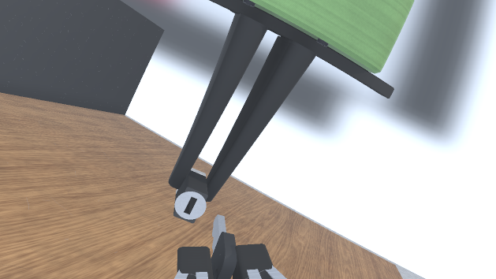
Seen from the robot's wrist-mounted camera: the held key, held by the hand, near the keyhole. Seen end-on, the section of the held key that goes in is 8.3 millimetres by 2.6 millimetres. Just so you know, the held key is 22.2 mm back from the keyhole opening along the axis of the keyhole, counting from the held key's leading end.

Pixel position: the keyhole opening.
[190, 205]

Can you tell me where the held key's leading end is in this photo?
[217, 220]

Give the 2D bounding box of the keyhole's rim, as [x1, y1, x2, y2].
[183, 196, 197, 214]

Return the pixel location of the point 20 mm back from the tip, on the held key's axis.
[219, 248]

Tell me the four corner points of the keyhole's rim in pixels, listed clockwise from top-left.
[191, 196], [197, 199], [189, 214], [183, 212]

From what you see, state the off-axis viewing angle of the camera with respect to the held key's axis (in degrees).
28

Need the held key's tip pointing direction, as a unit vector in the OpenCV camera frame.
[0.06, -0.19, 0.98]

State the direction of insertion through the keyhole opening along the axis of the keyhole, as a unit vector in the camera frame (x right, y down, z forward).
[0.03, -0.20, 0.98]

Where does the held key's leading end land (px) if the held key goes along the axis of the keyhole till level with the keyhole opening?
[214, 197]

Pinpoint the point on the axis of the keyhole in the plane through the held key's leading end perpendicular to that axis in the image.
[190, 230]

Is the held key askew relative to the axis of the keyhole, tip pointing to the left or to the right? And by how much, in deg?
2 deg right

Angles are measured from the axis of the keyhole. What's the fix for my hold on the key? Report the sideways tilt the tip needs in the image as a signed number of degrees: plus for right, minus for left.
-2°

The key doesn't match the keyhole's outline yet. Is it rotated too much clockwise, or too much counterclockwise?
It's rotated too much counterclockwise.

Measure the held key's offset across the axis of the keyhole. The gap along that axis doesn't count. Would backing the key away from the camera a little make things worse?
No

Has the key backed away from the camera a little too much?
No
